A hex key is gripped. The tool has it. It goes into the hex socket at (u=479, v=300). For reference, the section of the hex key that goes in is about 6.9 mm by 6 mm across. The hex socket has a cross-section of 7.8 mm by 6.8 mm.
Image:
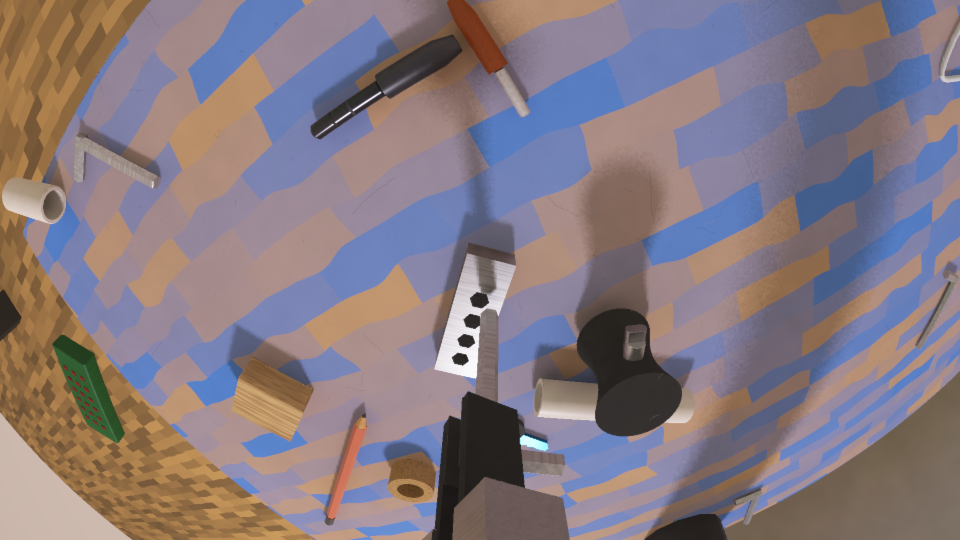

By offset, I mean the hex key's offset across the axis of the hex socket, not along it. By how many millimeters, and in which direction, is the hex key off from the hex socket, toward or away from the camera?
2 mm away from the camera

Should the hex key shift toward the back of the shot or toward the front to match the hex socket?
Toward the front

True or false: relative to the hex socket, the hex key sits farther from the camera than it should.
True

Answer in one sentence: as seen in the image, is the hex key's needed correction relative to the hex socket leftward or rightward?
Its needed correction is leftward.

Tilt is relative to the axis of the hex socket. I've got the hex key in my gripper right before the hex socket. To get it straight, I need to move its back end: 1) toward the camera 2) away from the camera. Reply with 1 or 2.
1
